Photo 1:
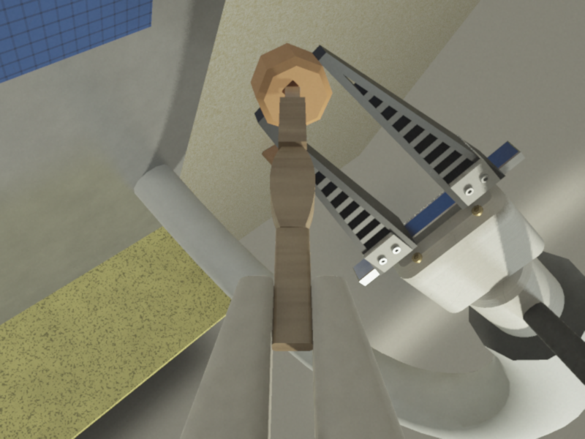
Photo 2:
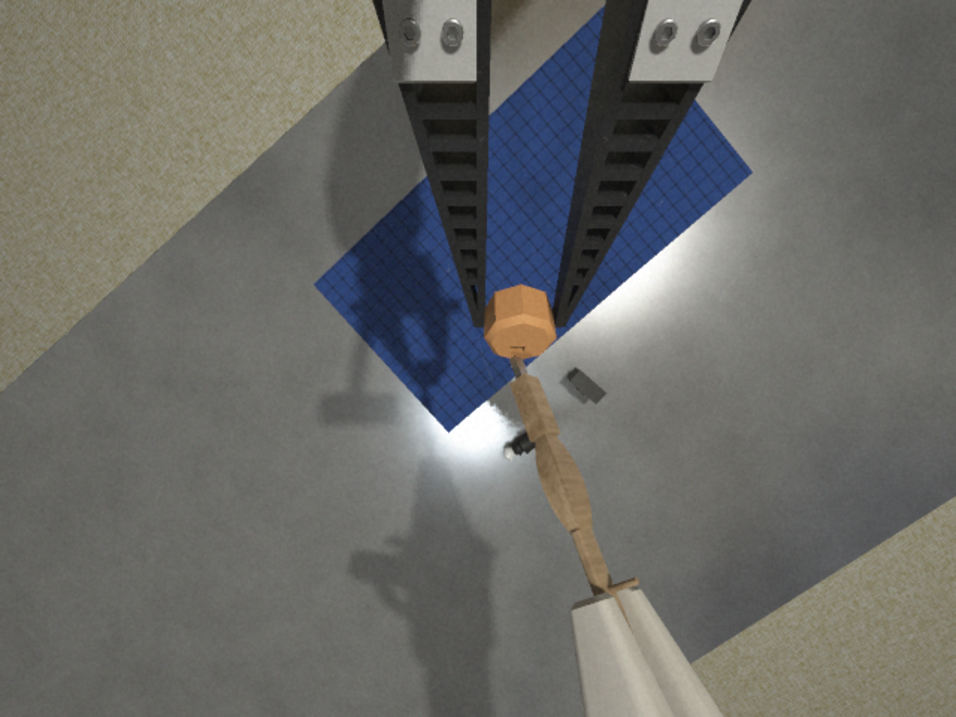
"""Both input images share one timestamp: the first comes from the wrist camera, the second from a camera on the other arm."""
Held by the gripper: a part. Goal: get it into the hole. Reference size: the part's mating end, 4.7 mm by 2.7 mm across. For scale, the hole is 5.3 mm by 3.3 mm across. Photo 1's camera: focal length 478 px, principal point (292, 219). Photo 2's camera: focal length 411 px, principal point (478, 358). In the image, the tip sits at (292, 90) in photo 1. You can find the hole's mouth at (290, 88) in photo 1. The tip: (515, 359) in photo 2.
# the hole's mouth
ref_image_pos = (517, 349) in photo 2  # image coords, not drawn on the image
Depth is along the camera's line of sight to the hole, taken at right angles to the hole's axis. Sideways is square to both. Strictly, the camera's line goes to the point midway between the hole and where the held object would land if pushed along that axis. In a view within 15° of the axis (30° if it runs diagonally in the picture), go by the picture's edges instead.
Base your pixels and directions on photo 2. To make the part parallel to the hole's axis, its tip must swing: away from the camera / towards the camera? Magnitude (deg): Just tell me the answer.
Away, 3°
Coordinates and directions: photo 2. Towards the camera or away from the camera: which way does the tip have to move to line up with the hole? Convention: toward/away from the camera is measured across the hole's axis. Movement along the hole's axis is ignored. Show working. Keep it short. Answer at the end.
Photo 2: tip at (515, 359), hole at (517, 349)
Photo 1: tip at (292, 90), hole at (290, 88)
Let g be the gap along the axis, d the offset away from photo 2's camera, and s the offset to the right in photo 2
s ≈ -0.8 mm
In photo 2 it looks 3.5 mm out along the axis: 0.8 g + 0.6 d = 3.5
In photo 1 it looks 0.7 mm out along the axis: 0.41 g - 0.82 d + 0.39 s = 0.7
Solving: g = 3.9 mm, d = 0.7 mm
Answer: Towards
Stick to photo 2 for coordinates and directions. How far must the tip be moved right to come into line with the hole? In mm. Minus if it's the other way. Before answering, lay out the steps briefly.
Tip at (515, 359), hole at (517, 349)
Gap along the axis ≈ 3.9 mm
Pushed straight in, it lands at (515, 350)
Its miss has a component of 2.2 px left
Scale that way ≈ 2.76 px/mm
Offset = 2.2 / 2.76 = 0.8 mm
Answer: 0.8
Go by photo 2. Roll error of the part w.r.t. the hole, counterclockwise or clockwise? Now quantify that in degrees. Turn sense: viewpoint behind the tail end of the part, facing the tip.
Clockwise, 43°
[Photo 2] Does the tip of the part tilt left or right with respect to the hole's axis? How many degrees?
Left, 14°
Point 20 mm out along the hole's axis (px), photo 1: (303, 114)
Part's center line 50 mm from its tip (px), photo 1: (292, 200)
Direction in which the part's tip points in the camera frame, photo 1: [0.00, -0.73, 0.69]
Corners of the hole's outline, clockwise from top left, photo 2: (510, 346), (525, 346), (524, 351), (509, 351)
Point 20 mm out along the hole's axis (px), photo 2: (520, 396)
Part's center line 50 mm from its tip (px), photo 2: (567, 495)
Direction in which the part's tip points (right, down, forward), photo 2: [-0.25, -0.79, 0.55]
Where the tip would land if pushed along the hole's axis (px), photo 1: (290, 85)
